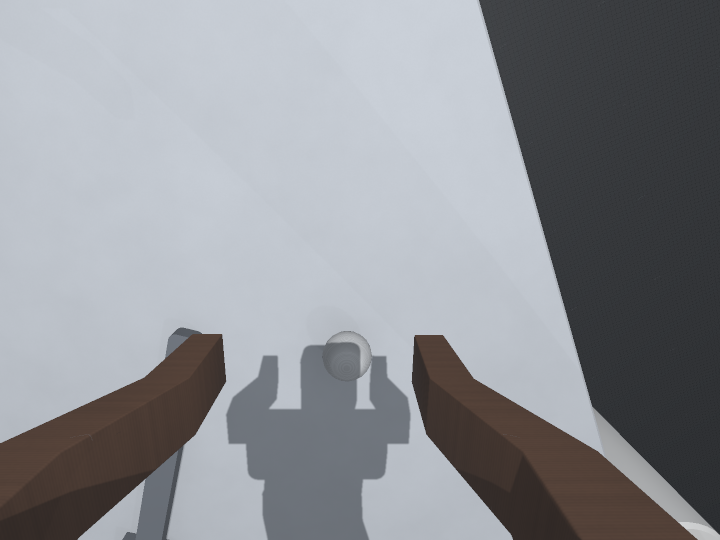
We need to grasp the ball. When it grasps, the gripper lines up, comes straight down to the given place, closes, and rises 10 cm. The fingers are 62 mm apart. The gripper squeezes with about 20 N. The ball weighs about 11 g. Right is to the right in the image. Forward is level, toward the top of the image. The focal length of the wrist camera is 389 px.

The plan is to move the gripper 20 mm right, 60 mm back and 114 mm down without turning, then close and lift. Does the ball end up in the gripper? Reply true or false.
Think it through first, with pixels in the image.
Open fingertips: (318, 356) and (413, 356)
Their height above the table: 20 mm
Way in: clear.
The fingers overlap it by 13 mm from their tips.
Width at the pads: 31 mm
Once gripped, the pads press on it about 10° from head-on.
Weight: about 11 g
Center of mass: (347, 355), 1 mm horizontally from the middle of where it's gripped
The pads can hold that.
Answer: true

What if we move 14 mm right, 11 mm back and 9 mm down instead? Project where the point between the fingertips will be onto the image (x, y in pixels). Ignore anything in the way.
(362, 374)

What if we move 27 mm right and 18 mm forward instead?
(403, 307)
